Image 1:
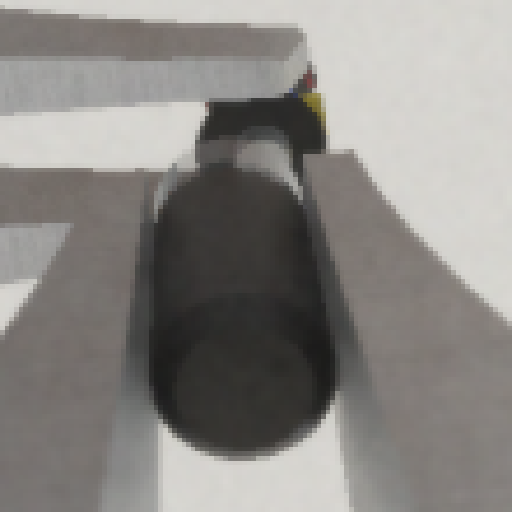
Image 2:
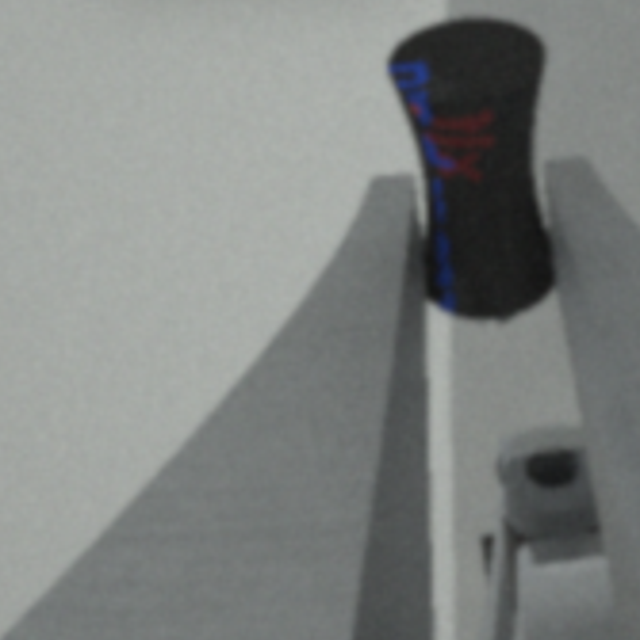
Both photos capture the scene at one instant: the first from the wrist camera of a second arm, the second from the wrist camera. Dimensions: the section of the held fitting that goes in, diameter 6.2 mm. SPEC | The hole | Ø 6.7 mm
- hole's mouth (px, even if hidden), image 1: (228, 208)
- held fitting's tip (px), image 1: (263, 167)
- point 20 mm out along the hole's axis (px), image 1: (222, 138)
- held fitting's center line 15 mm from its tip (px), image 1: (260, 123)
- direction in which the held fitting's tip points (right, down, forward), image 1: [0.02, 0.35, -0.94]
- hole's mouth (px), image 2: (552, 466)
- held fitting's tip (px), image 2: (493, 307)
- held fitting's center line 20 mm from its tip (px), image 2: (477, 157)
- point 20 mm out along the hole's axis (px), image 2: (545, 352)
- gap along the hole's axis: 23.9 mm
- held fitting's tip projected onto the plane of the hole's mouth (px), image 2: (507, 446)
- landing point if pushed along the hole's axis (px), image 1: (276, 254)

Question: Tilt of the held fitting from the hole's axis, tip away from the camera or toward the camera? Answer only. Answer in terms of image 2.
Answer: toward

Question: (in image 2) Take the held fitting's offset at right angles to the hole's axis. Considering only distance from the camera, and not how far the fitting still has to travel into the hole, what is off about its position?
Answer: It is too far from the camera

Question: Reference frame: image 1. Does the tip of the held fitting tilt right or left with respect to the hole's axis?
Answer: left

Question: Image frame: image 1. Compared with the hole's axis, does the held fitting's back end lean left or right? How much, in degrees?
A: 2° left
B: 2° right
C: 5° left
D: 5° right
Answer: B
